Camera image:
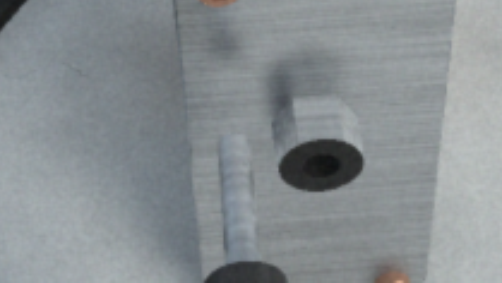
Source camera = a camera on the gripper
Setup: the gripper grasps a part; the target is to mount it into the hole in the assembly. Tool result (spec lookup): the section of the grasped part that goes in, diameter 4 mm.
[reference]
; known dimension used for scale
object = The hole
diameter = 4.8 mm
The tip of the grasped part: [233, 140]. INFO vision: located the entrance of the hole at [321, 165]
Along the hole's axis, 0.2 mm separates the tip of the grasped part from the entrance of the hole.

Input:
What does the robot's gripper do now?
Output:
Tilt the part's rear end 2° further from the camera, pivoting on its tip. Shift the part 10 mm to the right and 7 mm further from the camera. Then push it straight in.
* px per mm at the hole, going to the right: 8.0
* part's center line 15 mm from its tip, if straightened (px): [242, 263]
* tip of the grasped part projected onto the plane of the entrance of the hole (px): [233, 138]
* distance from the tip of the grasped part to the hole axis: 13 mm
